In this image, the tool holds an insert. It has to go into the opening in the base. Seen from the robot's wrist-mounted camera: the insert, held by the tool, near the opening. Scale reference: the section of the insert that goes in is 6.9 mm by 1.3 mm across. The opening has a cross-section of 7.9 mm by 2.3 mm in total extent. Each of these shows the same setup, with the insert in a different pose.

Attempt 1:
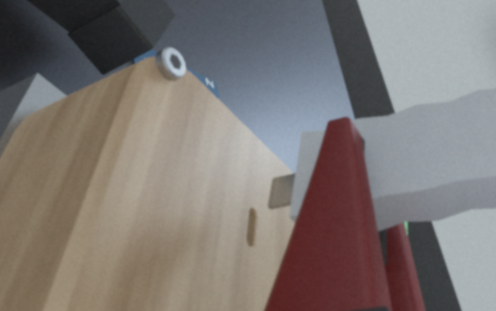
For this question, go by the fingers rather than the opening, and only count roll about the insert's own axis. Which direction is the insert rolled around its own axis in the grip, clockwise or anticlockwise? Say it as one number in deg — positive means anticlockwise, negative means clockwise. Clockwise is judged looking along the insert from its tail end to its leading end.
0
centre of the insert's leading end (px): [271, 193]

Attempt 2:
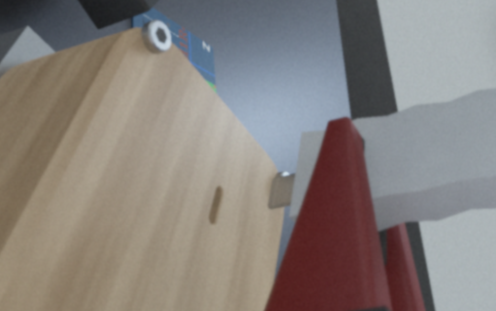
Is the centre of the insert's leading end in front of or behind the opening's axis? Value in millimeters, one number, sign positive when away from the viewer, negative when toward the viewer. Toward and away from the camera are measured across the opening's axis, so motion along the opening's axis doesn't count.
0.0
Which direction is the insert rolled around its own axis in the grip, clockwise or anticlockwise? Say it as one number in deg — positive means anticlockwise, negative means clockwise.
0
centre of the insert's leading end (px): [271, 193]

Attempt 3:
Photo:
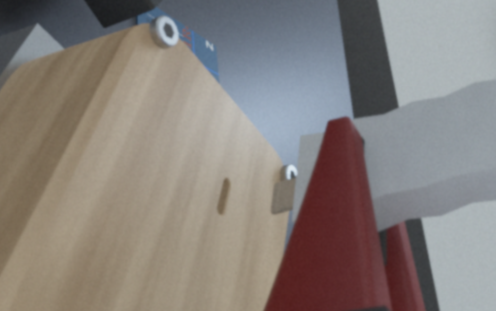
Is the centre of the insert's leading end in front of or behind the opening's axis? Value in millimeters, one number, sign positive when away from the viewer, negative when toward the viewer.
-2.1
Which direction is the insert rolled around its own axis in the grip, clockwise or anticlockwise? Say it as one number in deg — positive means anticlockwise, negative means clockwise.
1
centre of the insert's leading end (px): [273, 198]

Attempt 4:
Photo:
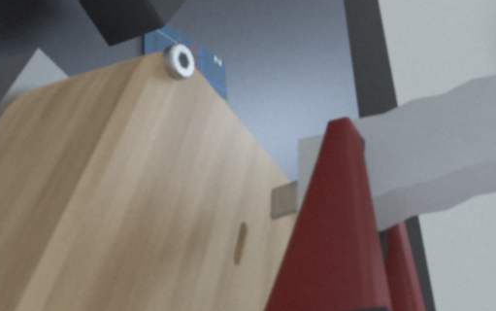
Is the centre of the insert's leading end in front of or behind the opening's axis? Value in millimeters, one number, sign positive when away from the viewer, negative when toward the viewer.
3.6
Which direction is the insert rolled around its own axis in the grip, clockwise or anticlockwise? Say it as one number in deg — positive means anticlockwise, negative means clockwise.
0
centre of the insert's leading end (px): [272, 204]

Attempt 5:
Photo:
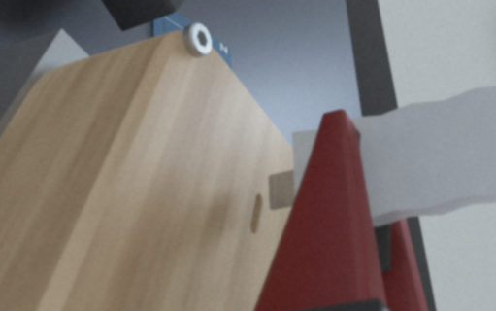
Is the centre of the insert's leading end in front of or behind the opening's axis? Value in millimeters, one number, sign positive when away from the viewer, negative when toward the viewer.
0.2
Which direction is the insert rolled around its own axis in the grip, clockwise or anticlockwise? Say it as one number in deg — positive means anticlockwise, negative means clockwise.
22
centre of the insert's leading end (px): [270, 192]

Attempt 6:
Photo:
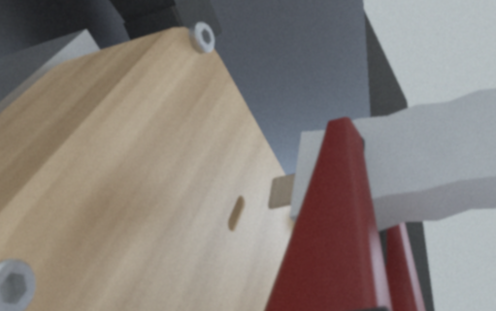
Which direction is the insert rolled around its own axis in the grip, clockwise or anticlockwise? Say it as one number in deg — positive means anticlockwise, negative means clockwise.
0
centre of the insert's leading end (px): [271, 193]

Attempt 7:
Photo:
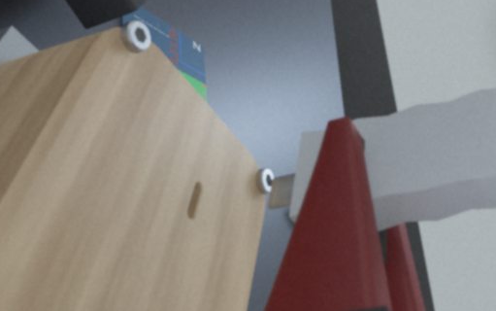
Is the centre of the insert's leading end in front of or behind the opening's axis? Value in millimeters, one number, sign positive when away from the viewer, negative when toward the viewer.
-1.4
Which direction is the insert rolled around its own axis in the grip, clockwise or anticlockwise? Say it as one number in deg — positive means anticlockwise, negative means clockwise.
0
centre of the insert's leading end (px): [271, 193]

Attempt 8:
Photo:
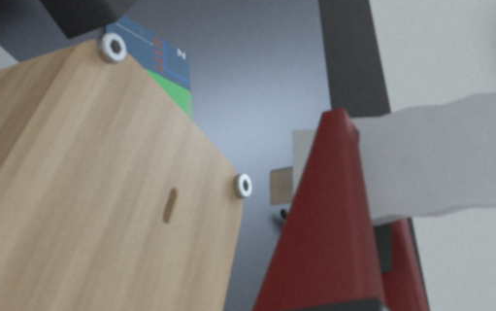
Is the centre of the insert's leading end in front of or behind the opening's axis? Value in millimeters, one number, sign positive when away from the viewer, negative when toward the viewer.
-3.5
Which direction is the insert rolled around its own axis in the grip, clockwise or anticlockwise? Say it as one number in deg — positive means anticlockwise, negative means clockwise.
26
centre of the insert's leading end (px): [271, 187]
